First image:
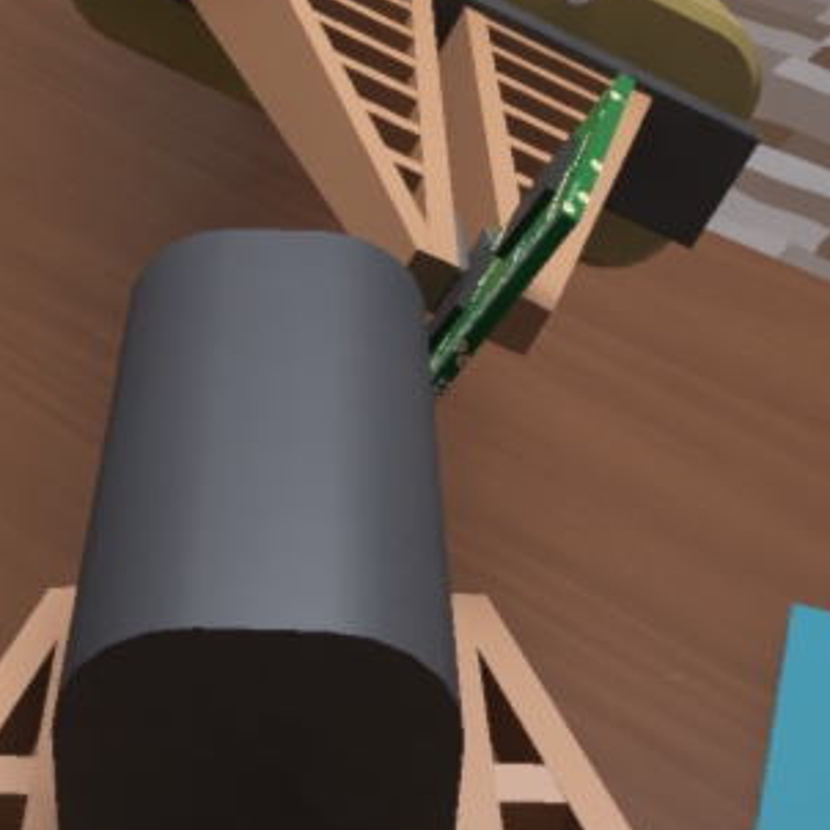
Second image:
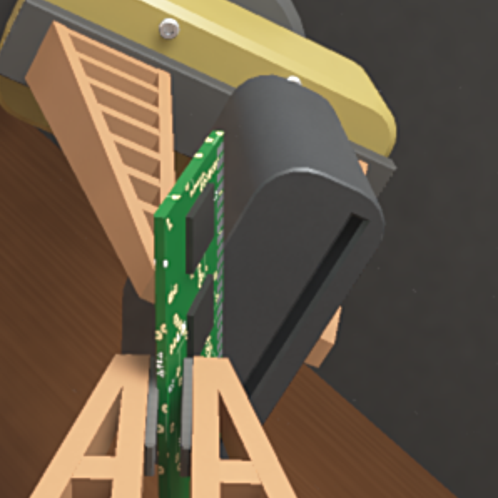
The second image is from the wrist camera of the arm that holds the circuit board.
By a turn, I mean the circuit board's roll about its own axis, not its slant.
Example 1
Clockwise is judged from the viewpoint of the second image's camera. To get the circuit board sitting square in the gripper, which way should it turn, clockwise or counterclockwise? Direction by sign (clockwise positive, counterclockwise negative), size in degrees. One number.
2.8
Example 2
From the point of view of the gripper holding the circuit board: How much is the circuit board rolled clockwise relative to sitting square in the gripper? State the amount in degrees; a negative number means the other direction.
-2.8
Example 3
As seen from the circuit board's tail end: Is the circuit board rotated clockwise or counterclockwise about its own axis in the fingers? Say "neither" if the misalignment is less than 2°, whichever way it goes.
Counterclockwise
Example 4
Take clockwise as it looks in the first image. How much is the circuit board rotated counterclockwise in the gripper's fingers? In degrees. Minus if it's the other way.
-2.8
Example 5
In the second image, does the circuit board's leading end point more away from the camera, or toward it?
Away
